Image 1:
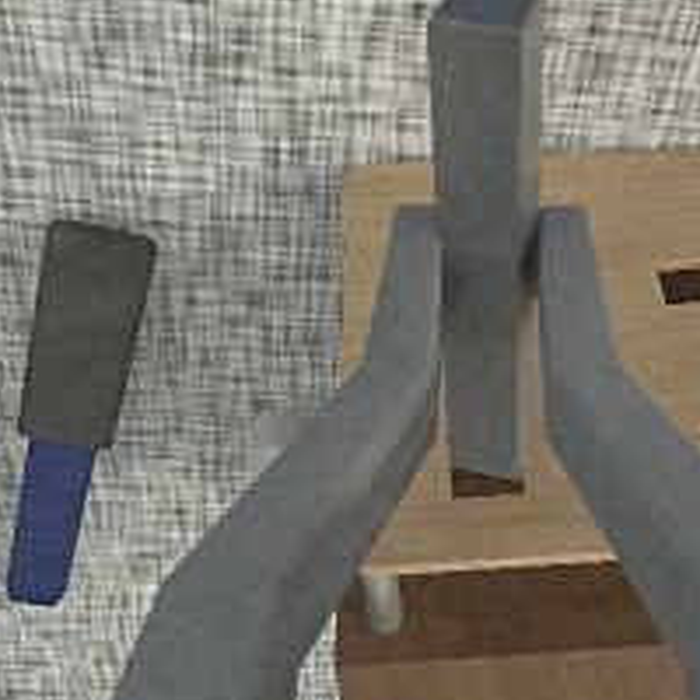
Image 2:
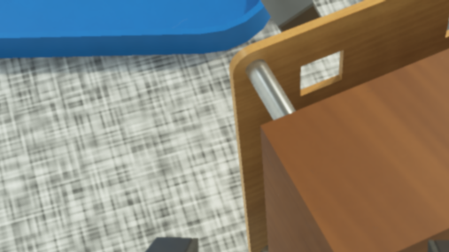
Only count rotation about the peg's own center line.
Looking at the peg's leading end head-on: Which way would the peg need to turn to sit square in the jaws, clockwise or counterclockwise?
Clockwise
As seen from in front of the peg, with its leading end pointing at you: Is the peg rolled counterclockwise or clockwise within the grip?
Counterclockwise
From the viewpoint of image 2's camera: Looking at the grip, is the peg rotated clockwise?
No
